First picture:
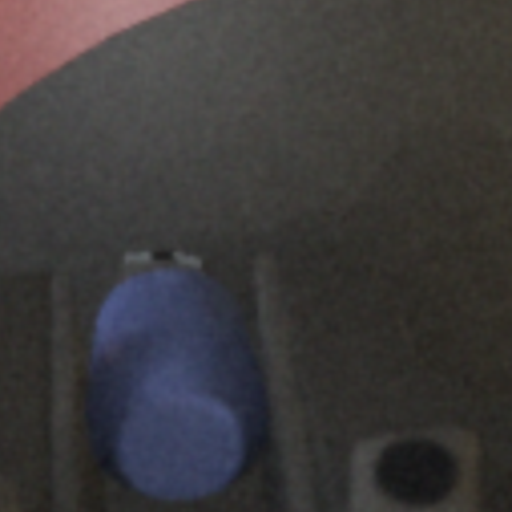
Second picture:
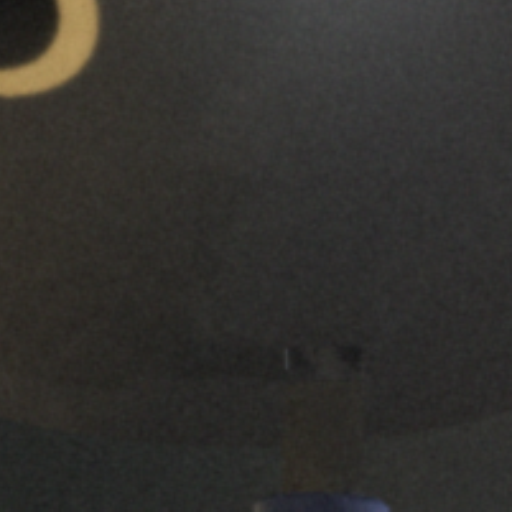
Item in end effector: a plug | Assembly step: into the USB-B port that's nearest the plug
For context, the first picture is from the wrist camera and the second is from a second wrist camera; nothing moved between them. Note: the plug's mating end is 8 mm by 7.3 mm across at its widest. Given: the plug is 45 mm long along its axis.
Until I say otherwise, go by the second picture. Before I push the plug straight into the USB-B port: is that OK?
Yes. It's lined up and straight, so push it straight in.
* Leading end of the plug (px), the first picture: (167, 302)
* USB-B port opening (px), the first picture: (166, 294)
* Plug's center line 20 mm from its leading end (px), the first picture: (172, 353)
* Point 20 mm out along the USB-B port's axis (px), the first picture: (171, 343)
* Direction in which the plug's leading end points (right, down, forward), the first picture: [-0.02, -0.03, 1.00]
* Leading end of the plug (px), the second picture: (324, 394)
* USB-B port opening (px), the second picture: (325, 363)
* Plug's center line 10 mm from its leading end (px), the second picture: (322, 487)
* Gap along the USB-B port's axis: 3.6 mm
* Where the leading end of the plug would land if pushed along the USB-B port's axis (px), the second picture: (324, 363)
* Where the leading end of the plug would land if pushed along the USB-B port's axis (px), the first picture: (166, 294)
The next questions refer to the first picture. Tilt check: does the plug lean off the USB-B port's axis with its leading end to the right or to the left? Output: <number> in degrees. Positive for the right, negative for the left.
0
